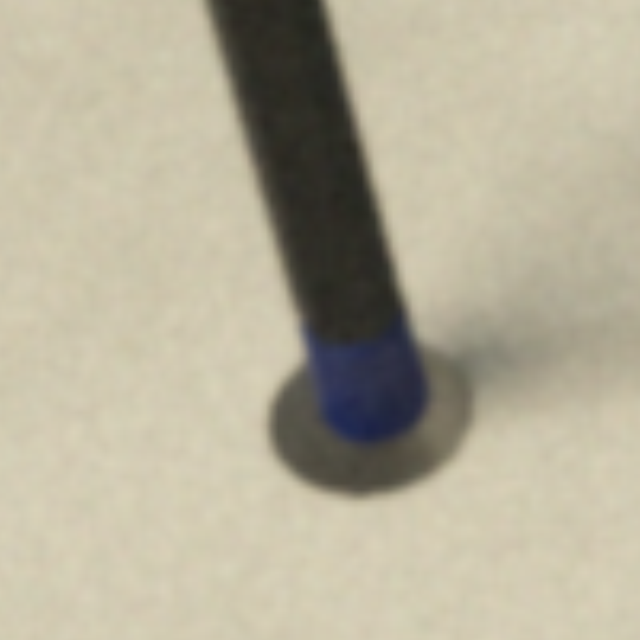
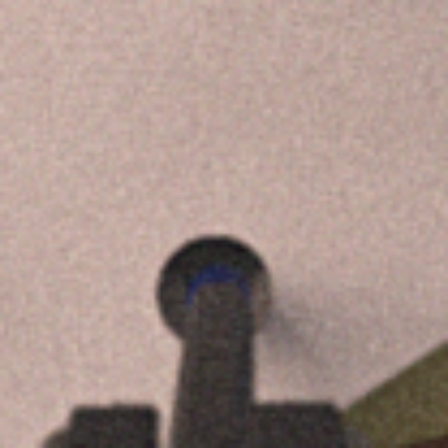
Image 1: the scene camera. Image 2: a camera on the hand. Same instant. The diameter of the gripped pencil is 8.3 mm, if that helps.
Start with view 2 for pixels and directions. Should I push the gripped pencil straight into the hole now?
Yes. It's lined up and straight, so push it straight in.
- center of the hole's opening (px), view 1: [370, 416]
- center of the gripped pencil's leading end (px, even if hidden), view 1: [378, 408]
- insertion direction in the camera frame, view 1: [-0.01, 0.56, 0.83]
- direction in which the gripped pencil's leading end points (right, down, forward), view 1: [0.00, 0.56, 0.83]
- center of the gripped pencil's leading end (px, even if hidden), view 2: [220, 295]
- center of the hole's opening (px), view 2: [214, 293]
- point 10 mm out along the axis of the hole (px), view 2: [214, 307]
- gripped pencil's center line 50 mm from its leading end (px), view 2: [216, 378]
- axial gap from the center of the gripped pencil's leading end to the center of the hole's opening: 0.2 mm
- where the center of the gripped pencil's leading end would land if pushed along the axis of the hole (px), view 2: [220, 295]
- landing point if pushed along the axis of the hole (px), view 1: [378, 410]

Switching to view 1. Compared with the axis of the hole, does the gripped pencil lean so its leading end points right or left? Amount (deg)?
0°
